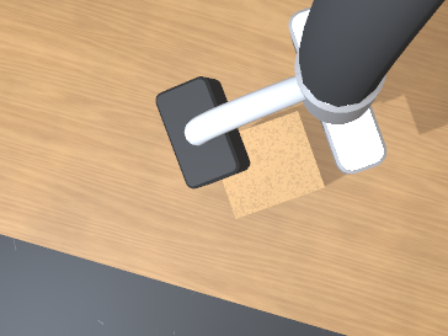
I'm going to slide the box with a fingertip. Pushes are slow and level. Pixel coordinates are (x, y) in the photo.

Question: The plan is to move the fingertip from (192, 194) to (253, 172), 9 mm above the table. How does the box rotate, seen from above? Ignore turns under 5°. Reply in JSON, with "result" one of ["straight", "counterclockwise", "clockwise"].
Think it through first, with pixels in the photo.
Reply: In the photo, it goes mostly right.
The center of mass is at (270, 165).
The push's line passes through the center of mass.
Pushing right, through the center of mass, slides it with almost no turn.
Answer: {"result": "straight"}
